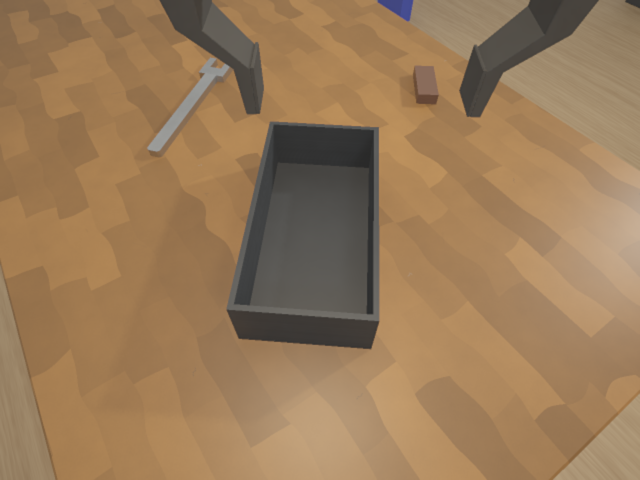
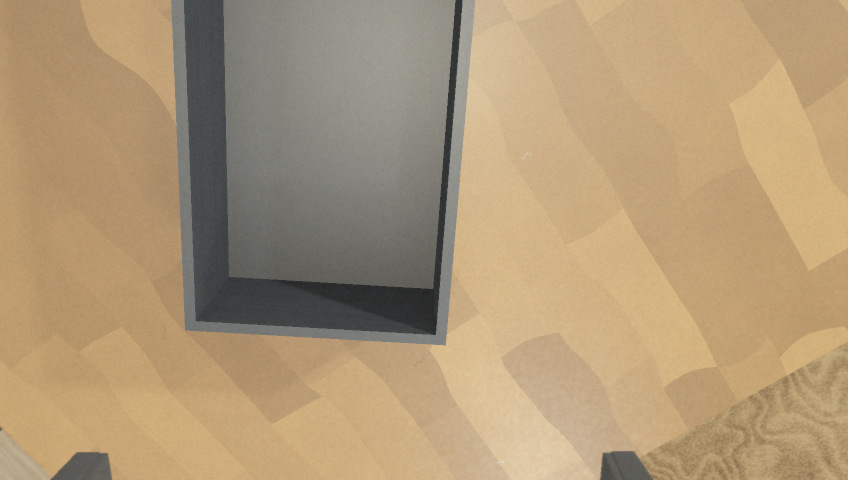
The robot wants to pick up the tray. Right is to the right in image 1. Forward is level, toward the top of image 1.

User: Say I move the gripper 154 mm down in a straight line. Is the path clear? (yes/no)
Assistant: yes
